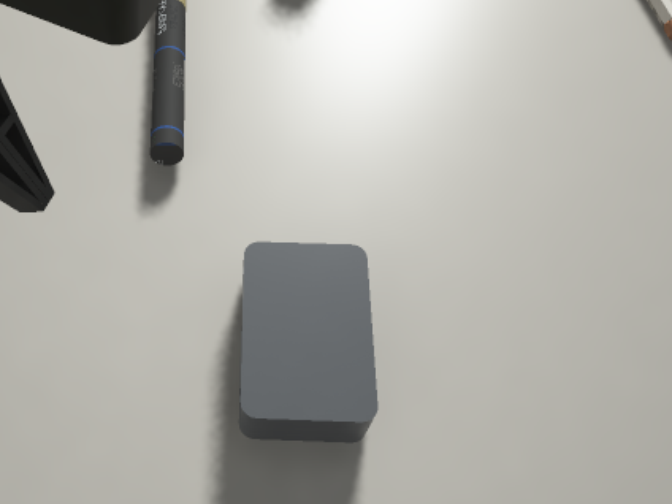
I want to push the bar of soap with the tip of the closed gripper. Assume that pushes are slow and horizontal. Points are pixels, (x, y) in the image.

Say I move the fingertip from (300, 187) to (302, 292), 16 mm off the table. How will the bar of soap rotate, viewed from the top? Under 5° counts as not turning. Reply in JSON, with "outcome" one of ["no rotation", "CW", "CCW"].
{"outcome": "no rotation"}
